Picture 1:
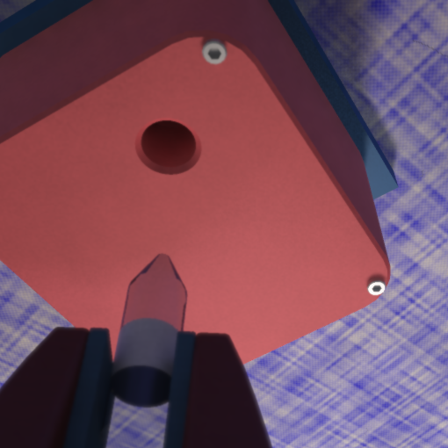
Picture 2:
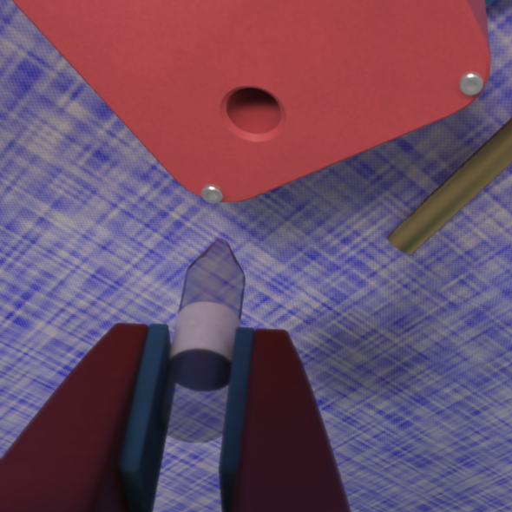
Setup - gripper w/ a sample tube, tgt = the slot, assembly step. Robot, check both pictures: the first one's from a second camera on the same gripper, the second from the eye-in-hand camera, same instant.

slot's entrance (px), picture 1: (168, 147)
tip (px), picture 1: (163, 258)
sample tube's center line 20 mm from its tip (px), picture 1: (148, 351)
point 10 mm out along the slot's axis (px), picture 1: (166, 176)
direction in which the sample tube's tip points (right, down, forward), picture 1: [-0.07, -0.71, 0.70]
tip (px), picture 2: (221, 243)
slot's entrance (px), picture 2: (253, 114)
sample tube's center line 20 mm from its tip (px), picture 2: (206, 335)
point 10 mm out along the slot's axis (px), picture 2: (245, 146)
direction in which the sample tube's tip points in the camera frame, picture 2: [-0.07, -0.71, 0.70]
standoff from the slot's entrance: 34.8 mm
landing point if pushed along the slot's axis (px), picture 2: (251, 117)
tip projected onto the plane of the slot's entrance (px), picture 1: (170, 144)

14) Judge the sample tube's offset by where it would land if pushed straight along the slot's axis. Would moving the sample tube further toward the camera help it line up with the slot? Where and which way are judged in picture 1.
No

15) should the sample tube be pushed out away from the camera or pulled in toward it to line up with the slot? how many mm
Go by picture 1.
pushed out away from the camera, 0.6 mm

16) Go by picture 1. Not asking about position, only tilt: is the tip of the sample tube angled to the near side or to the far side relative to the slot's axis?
near side

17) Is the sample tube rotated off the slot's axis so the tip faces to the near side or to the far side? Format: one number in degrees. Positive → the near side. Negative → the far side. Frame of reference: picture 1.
+3

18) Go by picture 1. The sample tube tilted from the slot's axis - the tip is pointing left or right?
right

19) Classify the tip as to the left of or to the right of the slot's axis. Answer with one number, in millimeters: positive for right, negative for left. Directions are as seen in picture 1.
+0.2
